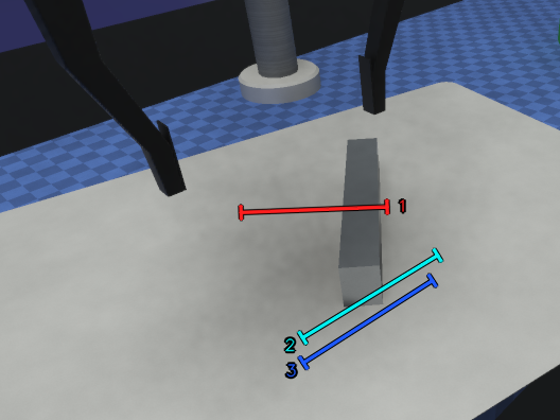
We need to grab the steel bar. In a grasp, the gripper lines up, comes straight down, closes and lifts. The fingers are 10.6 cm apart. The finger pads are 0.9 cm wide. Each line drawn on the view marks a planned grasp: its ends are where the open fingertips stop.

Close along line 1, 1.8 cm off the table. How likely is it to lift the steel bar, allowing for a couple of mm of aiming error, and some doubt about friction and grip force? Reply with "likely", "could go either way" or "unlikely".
likely
